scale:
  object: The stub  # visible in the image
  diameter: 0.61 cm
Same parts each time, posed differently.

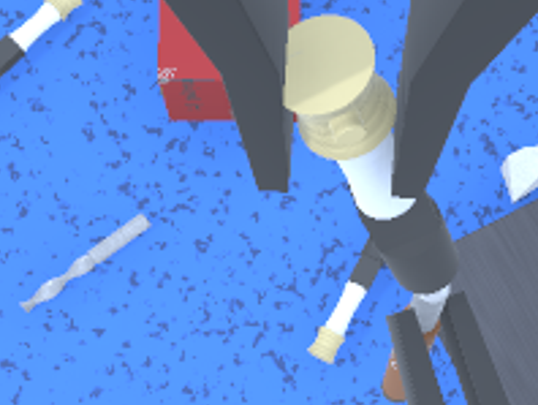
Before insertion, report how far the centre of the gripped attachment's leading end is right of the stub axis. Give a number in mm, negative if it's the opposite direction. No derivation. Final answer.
-3
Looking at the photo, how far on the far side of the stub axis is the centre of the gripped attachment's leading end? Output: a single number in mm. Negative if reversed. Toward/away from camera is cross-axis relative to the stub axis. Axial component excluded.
-1
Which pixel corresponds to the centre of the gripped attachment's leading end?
(425, 263)
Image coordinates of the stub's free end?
(433, 285)
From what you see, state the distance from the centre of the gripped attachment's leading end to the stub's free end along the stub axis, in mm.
13 mm

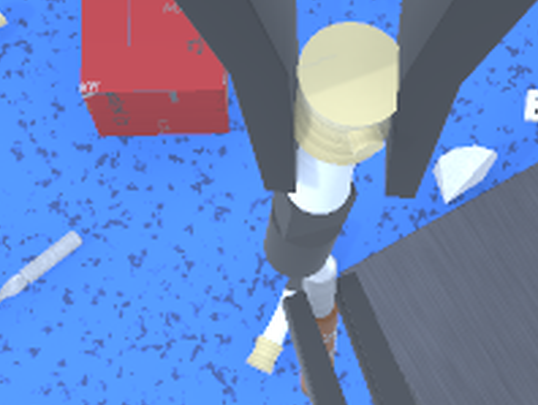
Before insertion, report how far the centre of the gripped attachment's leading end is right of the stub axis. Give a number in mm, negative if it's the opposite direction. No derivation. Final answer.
-4
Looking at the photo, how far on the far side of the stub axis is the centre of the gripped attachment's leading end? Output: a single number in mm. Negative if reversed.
0
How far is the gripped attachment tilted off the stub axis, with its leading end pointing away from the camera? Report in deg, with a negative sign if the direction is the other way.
5
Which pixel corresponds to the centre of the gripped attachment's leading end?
(296, 246)
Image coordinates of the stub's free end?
(319, 265)
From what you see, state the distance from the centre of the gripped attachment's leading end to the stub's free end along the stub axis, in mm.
8 mm

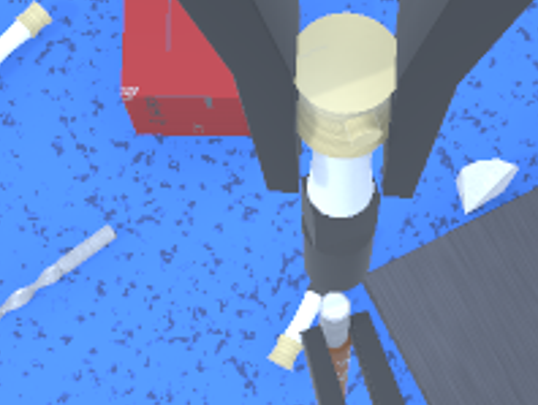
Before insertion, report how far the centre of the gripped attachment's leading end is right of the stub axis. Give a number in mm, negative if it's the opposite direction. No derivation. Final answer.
0
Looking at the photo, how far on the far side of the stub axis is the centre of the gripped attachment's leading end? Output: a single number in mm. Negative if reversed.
0
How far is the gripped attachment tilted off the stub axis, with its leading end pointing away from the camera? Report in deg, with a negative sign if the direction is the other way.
0
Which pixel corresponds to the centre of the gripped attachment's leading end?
(337, 260)
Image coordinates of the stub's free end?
(334, 305)
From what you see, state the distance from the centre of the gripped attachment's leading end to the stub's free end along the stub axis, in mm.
27 mm

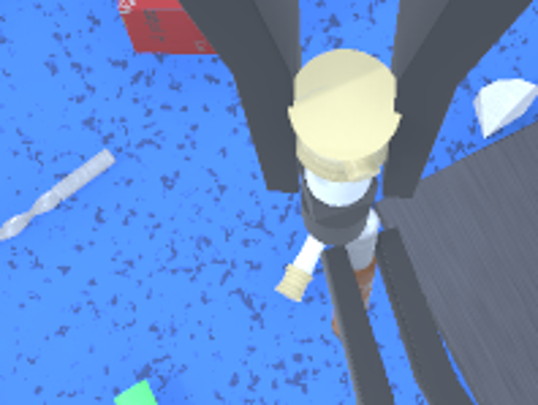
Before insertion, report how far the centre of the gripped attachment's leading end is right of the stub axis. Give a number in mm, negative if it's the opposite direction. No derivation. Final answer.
-5
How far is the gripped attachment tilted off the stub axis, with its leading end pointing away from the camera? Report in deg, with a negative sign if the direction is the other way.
8
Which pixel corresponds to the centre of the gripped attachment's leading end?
(335, 213)
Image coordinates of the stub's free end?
(361, 221)
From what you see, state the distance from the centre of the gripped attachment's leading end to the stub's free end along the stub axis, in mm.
4 mm

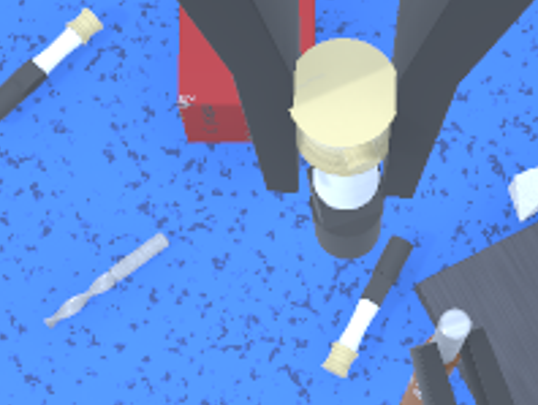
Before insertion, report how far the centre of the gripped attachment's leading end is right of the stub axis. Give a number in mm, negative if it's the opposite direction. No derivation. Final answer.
-23
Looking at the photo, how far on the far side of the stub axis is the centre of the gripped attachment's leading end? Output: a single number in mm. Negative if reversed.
3
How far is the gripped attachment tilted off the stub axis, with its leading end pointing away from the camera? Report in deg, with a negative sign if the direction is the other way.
8
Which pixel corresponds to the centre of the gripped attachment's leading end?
(347, 227)
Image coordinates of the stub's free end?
(455, 323)
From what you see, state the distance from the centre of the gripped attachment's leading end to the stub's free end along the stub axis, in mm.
27 mm

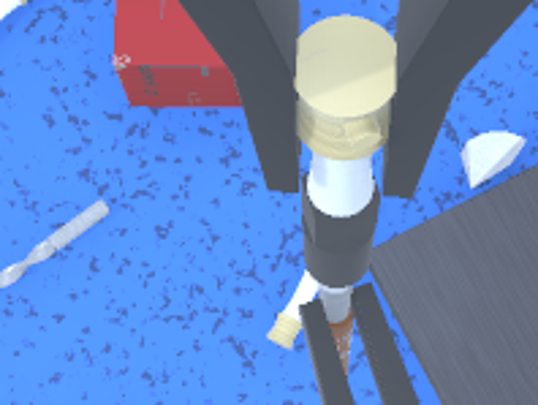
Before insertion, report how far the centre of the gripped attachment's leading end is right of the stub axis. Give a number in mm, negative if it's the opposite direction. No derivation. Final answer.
0
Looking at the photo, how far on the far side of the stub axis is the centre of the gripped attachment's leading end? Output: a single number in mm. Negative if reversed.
0
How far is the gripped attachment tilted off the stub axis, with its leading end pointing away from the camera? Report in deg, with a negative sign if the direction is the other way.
0
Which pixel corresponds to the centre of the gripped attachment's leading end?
(337, 256)
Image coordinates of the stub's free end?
(335, 276)
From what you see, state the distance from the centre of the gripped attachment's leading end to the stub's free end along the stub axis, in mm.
12 mm
